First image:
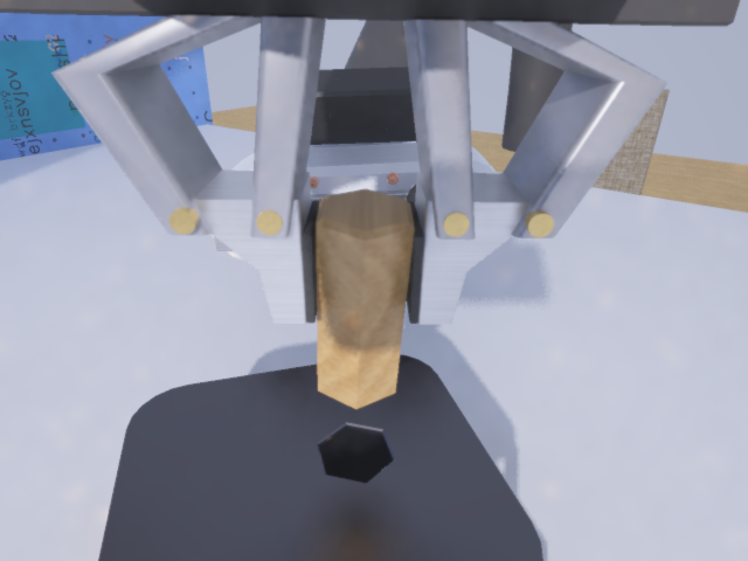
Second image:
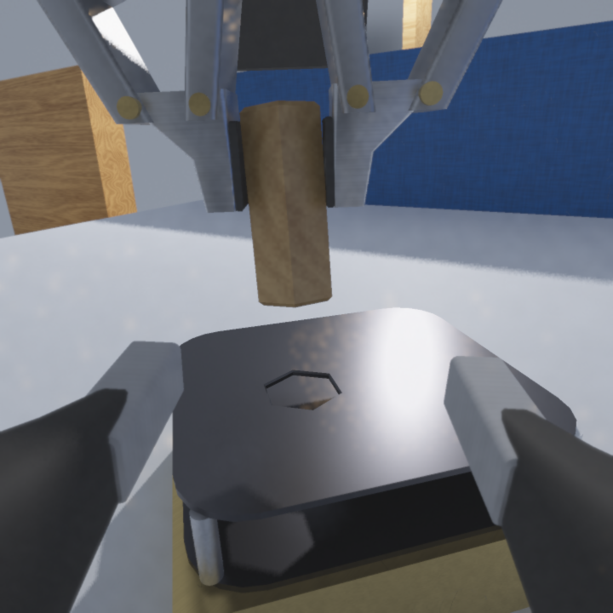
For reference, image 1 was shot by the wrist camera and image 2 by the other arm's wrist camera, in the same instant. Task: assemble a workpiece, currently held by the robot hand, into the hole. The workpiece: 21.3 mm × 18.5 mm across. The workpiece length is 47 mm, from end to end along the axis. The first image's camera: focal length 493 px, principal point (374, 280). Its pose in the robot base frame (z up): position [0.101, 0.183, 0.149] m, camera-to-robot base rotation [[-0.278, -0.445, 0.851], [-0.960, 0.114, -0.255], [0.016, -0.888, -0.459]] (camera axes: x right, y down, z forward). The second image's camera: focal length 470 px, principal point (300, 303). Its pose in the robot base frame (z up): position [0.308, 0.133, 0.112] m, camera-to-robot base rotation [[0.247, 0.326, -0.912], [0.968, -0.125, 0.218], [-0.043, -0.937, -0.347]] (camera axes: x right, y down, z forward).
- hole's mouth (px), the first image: (355, 450)
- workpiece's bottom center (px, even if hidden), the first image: (356, 379)
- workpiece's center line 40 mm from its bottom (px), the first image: (364, 238)
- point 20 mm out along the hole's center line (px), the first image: (355, 393)
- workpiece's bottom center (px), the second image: (296, 299)
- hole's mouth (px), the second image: (301, 388)
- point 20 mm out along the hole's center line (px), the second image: (298, 321)
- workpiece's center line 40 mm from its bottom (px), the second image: (283, 138)
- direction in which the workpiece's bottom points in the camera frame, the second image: [0.08, 0.97, 0.23]
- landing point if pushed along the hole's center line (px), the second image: (300, 386)
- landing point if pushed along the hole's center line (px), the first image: (356, 454)
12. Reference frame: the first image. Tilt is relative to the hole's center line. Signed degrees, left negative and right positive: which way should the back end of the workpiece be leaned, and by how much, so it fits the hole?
-2°
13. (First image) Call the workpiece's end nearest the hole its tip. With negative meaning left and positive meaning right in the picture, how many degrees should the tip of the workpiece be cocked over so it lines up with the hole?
2°
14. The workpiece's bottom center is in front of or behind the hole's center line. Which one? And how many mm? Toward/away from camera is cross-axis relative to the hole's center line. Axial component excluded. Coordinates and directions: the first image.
in front, 1.3 mm
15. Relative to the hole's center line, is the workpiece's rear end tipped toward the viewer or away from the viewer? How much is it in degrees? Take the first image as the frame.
toward, 7°
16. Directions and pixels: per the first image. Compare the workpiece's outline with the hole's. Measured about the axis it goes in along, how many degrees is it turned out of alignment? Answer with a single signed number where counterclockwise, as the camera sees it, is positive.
-15 degrees
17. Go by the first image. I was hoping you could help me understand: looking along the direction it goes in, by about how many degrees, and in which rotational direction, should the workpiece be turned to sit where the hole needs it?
15° counterclockwise
